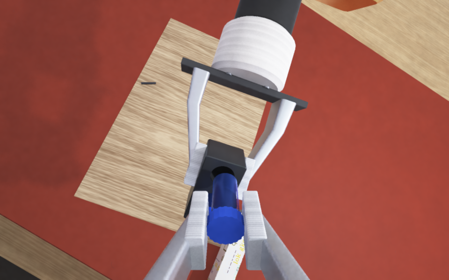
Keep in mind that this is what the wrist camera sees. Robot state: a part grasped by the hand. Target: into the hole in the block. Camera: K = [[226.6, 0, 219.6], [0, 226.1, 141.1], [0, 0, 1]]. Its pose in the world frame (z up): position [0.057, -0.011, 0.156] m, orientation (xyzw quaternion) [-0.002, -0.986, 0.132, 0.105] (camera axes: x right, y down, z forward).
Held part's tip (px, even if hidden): (225, 182)
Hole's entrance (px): (222, 176)
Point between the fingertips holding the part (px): (225, 205)
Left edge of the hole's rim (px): (210, 176)
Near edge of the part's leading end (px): (225, 173)
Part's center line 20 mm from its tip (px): (225, 200)
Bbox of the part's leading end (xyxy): [214, 173, 235, 190]
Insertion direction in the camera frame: [0.01, -0.44, 0.90]
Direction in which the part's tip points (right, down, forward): [0.01, -0.44, 0.90]
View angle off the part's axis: 36°
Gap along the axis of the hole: 8.2 mm
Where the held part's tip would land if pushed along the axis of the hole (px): (224, 175)

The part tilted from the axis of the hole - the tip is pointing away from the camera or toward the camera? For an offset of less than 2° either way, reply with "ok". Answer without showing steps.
ok

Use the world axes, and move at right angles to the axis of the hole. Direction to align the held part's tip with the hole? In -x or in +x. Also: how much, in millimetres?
1.9 mm +x

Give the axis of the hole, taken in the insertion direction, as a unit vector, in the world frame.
[-0.19, -0.66, -0.73]

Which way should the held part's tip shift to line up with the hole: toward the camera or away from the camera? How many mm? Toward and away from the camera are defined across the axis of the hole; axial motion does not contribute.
0.4 mm away

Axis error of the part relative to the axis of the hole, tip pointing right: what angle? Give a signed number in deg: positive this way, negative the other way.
0

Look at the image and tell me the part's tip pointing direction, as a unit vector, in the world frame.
[-0.19, -0.66, -0.73]
